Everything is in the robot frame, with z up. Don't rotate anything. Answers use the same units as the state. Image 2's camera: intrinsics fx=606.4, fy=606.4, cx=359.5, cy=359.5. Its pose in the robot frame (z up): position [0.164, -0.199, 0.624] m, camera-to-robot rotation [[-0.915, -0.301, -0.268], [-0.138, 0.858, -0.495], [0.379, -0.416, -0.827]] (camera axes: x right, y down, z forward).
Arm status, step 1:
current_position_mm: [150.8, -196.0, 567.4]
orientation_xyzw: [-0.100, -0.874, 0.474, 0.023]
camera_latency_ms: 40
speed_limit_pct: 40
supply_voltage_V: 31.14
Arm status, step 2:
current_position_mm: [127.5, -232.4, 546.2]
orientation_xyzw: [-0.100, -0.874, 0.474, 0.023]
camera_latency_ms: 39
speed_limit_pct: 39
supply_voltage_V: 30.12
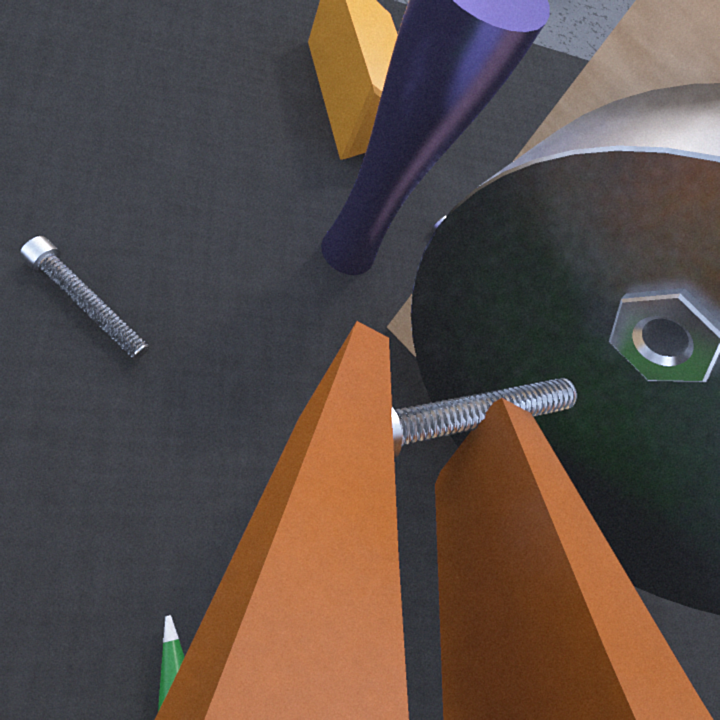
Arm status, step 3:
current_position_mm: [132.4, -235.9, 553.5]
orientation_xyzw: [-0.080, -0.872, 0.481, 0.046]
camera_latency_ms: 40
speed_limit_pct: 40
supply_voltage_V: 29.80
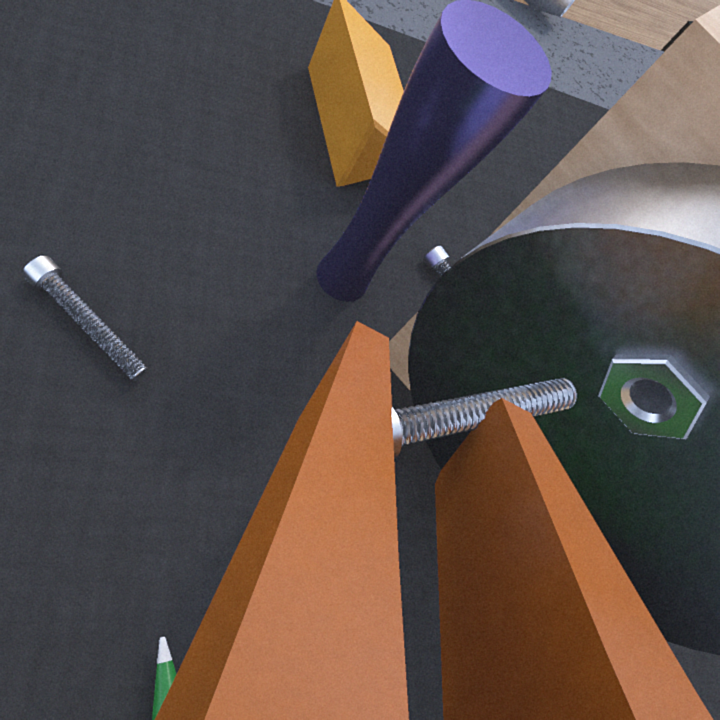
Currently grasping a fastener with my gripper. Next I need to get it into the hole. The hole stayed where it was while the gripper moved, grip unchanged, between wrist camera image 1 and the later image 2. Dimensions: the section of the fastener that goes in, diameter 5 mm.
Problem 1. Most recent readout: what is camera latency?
40 ms
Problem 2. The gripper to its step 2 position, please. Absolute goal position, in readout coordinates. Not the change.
[127.5, -232.4, 546.2]
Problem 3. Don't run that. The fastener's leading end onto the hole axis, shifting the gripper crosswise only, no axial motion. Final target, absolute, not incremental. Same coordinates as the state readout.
[125.0, -230.5, 558.5]
